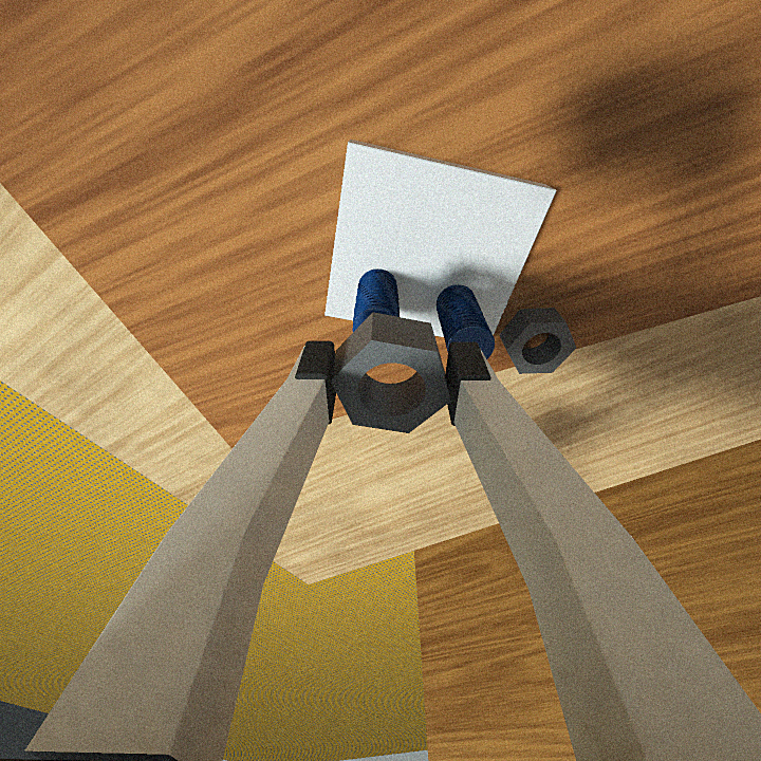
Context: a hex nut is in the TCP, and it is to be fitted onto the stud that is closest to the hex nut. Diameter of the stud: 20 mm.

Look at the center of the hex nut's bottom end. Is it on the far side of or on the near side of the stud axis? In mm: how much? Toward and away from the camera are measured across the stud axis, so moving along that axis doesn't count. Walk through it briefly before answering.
Leading end at (390, 359), stud at (376, 330)
Gap along the axis ≈ 28.1 mm
Pushed straight on, it lands at (389, 319)
Its miss has a component of 11.1 px to the near side
Scale that way ≈ 2.23 px/mm
Offset = 11.1 / 2.23 = 5.0 mm
Final answer: Near side, 5.0 mm
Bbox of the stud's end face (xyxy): [353, 310, 398, 349]
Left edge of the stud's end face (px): (353, 330)
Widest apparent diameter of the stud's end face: 45 px
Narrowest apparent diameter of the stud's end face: 39 px
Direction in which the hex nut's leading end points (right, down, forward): [0.02, -0.59, 0.81]
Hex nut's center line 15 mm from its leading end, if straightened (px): (391, 386)
